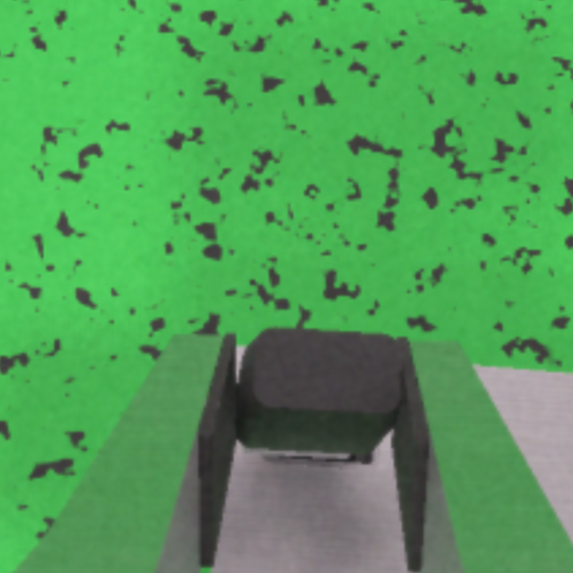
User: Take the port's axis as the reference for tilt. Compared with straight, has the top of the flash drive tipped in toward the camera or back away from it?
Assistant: It has tipped 4 degrees in toward the camera.
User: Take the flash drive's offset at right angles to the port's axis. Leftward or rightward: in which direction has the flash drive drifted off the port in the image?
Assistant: Leftward
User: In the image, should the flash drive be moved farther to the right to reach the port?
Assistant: Yes
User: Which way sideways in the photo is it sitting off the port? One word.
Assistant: left
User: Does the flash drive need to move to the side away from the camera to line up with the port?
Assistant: Yes
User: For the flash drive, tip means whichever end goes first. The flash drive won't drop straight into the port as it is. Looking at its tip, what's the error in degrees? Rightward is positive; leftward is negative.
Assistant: -4°
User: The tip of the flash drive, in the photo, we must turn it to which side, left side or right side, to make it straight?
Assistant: right
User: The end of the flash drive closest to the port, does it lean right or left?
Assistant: It leans left.
